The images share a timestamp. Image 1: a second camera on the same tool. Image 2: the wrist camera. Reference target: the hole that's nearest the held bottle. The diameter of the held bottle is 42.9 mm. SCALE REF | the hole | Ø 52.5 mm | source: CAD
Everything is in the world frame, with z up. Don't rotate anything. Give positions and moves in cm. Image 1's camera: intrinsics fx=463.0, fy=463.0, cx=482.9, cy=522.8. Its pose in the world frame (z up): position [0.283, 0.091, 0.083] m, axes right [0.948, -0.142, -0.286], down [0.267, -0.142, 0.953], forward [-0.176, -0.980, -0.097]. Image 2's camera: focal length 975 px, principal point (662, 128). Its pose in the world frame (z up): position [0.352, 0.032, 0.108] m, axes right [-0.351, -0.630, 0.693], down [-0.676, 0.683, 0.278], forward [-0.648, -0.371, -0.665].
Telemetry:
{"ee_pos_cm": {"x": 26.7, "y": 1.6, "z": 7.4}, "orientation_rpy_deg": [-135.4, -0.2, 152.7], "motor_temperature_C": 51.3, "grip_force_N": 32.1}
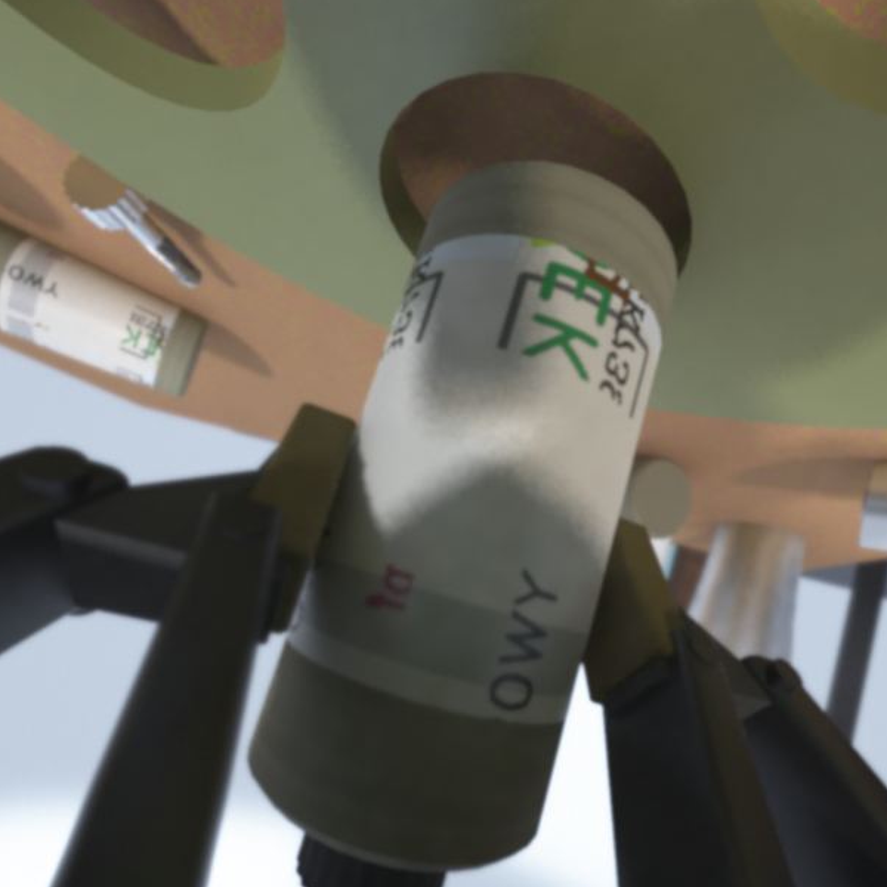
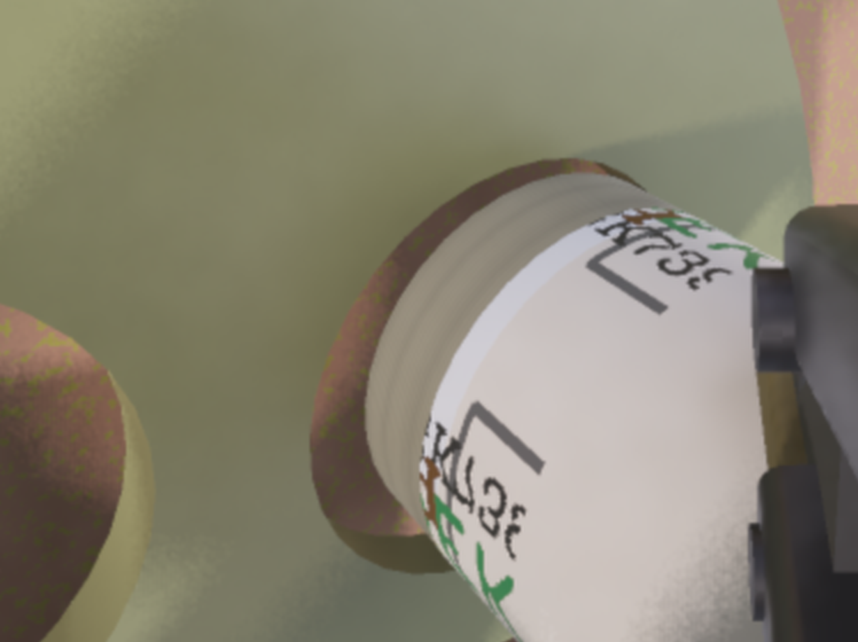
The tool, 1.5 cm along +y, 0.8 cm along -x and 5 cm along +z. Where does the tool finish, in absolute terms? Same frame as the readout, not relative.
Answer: {"x": 25.9, "y": 3.1, "z": 12.4}

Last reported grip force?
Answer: 32.1 N

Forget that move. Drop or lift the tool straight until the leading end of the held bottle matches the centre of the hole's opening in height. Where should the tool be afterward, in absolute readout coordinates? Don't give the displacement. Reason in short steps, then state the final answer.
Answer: Now at {"x": 26.7, "y": 1.6, "z": 7.4}
Move by {"x": 0.0, "y": 0.0, "z": -0.3}
x: 26.7 + 0.0 = 26.7
y: 1.6 + 0.0 = 1.6
z: 7.4 - 0.3 = 7.1
So: {"x": 26.7, "y": 1.6, "z": 7.1}
